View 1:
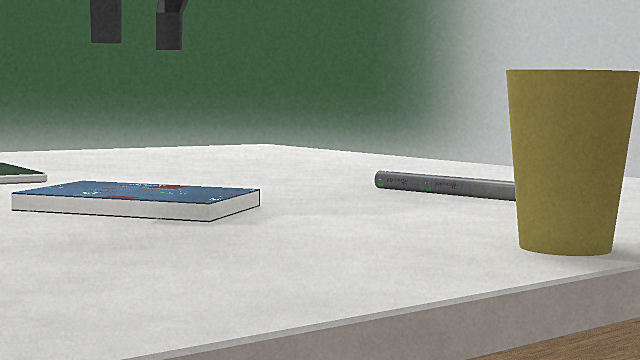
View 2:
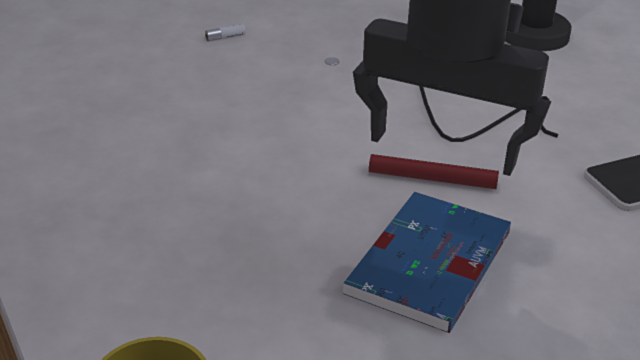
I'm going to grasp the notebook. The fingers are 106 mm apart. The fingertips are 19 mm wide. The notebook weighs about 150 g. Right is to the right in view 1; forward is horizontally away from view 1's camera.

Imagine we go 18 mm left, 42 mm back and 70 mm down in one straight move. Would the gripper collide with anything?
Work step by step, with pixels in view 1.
Path of the gripper's tip: (140, 47) to (103, 147)
Height above the table: 117 mm to 47 mm
Nothing is in the way.
Answer: No.
